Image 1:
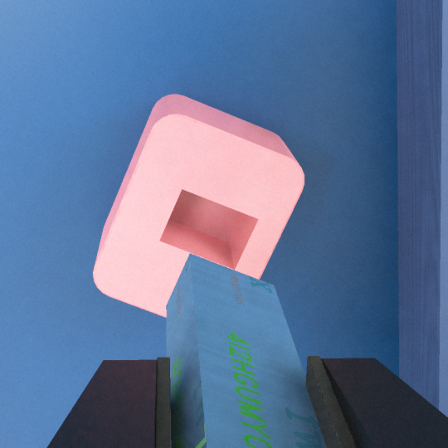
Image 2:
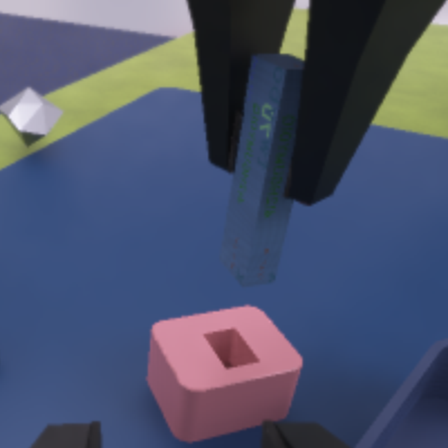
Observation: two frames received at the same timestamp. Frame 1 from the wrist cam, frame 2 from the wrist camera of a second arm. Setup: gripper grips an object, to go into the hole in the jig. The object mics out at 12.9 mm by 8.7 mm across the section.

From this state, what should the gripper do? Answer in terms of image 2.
It's lined up and straight, so push it straight in.

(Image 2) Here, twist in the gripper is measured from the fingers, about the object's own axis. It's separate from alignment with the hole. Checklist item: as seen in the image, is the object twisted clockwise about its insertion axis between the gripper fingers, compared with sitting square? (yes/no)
Yes

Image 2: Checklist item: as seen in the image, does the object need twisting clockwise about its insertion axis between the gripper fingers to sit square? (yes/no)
No
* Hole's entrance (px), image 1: [208, 230]
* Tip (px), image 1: [219, 295]
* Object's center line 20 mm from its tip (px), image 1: [233, 375]
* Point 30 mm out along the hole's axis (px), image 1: [222, 310]
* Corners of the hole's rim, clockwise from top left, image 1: [181, 189], [258, 219], [234, 269], [159, 240]
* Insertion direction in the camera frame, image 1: [-0.01, -0.26, 0.97]
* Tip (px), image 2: [246, 270]
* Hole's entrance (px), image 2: [230, 347]
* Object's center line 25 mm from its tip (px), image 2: [263, 180]
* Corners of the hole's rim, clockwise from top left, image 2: [202, 334], [235, 327], [260, 361], [225, 369]
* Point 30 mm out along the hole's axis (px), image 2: [248, 257]
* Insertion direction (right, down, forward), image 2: [-0.05, 0.84, 0.54]
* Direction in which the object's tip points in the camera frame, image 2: [-0.05, 0.84, 0.54]
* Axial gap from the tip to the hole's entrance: 2.58 cm
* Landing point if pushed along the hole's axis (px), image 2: [230, 347]
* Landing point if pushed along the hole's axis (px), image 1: [208, 229]
